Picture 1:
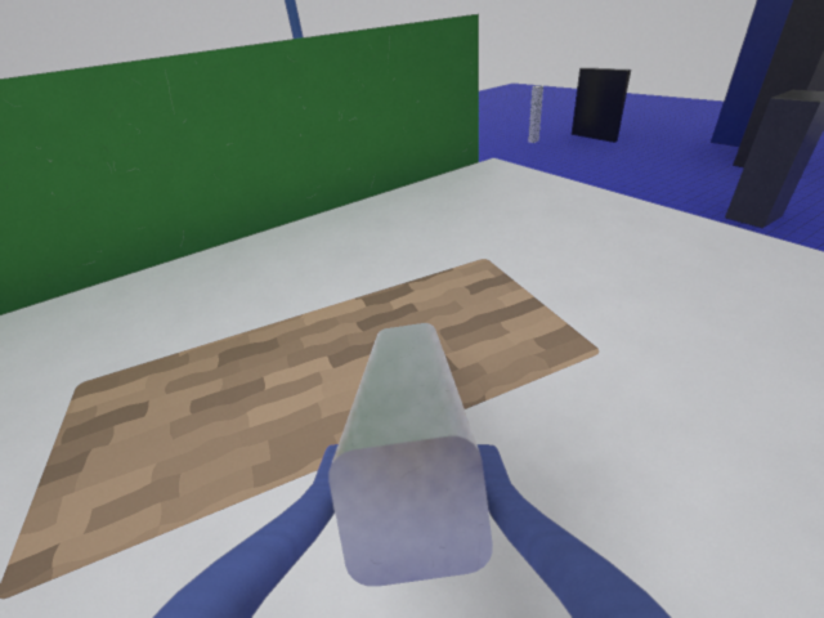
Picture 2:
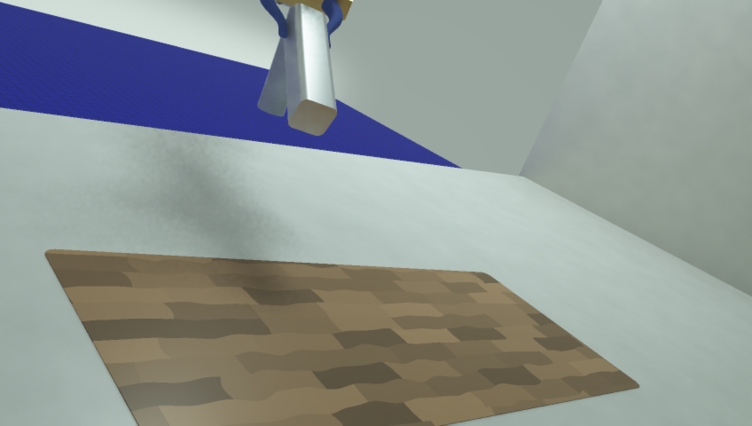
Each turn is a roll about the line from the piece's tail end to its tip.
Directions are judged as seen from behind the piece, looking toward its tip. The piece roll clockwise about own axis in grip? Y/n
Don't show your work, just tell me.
No
